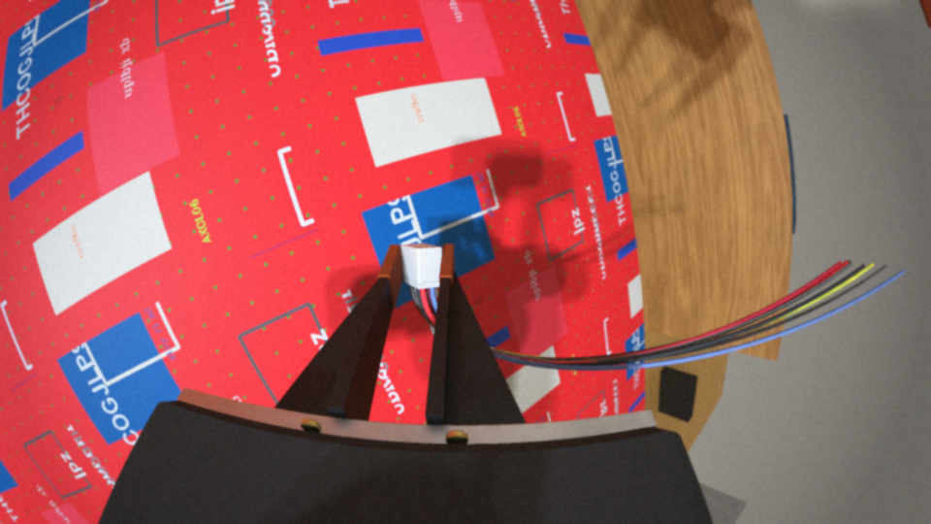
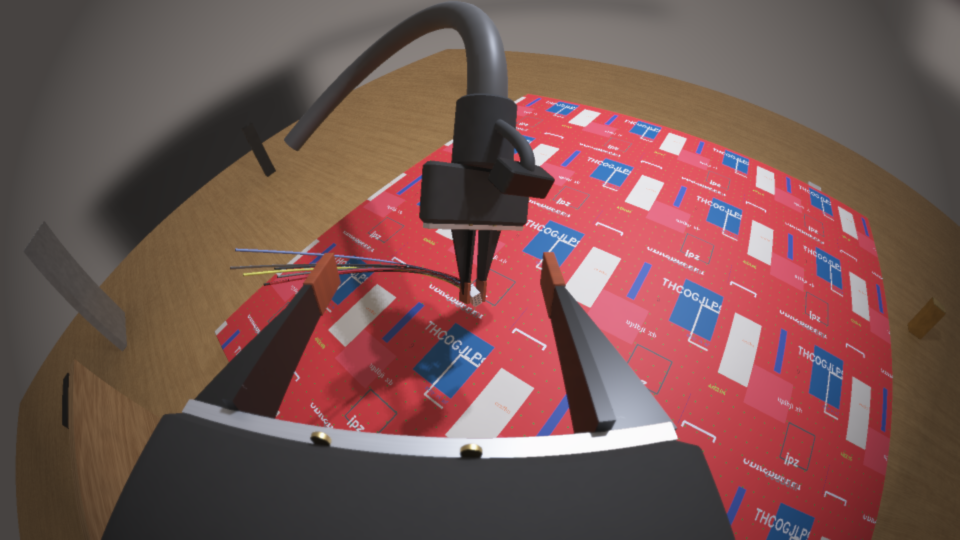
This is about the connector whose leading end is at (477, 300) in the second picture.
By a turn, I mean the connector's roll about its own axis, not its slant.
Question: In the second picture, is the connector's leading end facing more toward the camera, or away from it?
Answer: Toward
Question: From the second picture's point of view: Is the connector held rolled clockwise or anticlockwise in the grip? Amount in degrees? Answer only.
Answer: 31° anticlockwise
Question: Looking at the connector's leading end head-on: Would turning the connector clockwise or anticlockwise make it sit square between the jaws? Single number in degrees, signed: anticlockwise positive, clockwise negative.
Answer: -31
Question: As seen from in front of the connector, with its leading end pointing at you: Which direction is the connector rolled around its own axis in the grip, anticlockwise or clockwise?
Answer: Anticlockwise
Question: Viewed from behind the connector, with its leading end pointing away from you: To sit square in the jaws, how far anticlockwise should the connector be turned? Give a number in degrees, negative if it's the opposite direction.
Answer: +31
